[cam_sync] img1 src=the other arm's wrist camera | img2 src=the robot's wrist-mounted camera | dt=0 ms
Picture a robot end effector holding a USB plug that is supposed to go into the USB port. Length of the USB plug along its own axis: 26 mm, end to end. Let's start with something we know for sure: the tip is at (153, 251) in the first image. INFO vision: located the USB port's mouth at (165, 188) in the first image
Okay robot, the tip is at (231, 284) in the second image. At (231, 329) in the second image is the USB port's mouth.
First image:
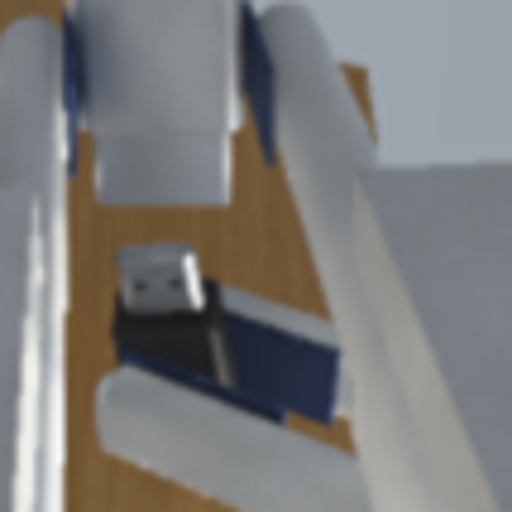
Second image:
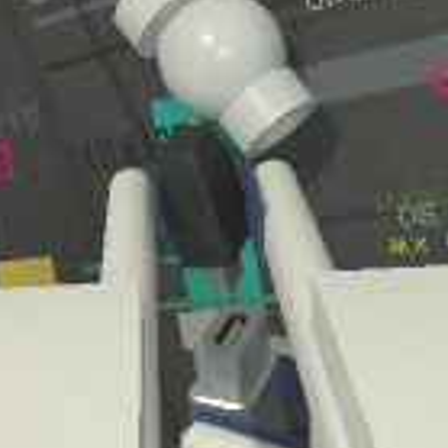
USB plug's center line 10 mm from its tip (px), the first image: (169, 326)
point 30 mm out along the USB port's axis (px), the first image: (176, 442)
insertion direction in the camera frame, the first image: [-0.08, -0.94, -0.32]
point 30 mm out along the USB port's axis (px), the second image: (216, 150)
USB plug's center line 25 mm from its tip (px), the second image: (184, 142)
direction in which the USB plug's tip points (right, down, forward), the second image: [0.33, 0.84, 0.43]
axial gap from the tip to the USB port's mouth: 7 mm
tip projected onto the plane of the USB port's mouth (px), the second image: (234, 323)
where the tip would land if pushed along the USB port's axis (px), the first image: (150, 188)
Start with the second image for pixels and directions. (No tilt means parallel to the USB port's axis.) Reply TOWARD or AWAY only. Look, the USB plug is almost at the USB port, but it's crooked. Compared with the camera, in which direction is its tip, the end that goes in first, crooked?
AWAY
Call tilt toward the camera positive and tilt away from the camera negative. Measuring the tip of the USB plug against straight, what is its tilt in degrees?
-3°
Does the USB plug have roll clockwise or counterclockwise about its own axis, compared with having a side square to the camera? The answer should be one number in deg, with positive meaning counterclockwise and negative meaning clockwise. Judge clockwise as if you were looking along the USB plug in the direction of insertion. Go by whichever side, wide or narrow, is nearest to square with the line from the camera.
-30
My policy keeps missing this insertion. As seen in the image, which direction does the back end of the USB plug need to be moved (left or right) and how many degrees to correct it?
Right, 11 degrees
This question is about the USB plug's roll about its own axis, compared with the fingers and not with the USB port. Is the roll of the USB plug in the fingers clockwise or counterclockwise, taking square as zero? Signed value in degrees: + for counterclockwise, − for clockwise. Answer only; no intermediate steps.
-24
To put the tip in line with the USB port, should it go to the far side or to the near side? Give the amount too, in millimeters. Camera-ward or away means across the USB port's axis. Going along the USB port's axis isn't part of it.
near side, 1 mm
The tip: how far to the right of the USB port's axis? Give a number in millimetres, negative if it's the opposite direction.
1
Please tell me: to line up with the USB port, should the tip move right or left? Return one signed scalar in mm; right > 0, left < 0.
-1
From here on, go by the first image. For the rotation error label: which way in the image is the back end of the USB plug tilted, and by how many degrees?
Right, 8°
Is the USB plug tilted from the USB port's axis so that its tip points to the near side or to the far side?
near side
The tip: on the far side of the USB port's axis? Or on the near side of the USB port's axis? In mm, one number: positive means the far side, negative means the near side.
0
